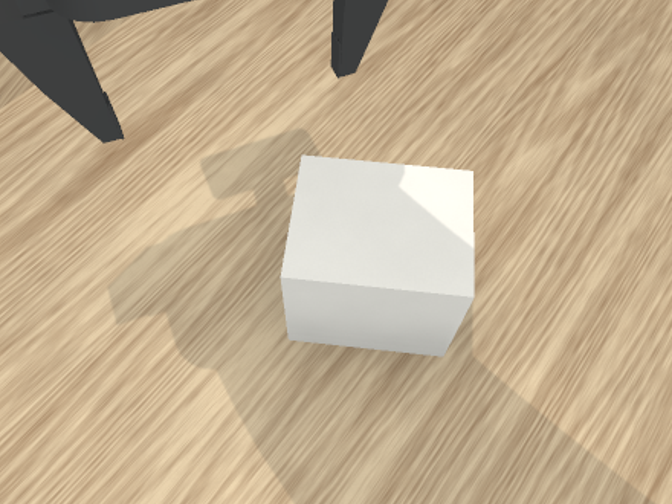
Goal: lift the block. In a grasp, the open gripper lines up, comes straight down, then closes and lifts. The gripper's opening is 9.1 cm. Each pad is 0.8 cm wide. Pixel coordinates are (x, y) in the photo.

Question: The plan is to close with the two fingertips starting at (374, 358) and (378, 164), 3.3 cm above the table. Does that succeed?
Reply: Yes
